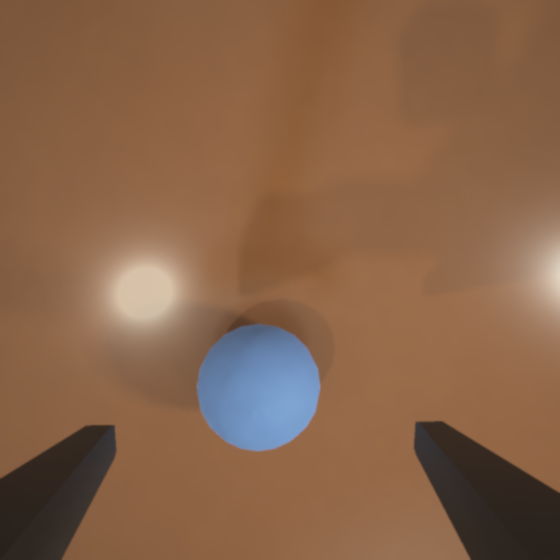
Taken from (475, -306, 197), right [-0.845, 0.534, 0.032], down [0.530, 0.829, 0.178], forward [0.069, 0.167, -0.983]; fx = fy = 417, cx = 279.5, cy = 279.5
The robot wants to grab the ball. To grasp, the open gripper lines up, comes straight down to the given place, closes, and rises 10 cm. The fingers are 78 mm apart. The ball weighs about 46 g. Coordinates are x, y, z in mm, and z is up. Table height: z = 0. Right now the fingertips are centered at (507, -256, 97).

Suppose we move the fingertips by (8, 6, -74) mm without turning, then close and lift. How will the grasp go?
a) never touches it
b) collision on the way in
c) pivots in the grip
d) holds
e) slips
d

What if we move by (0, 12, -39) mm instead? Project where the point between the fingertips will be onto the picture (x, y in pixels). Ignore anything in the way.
(284, 401)

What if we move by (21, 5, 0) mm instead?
(209, 489)
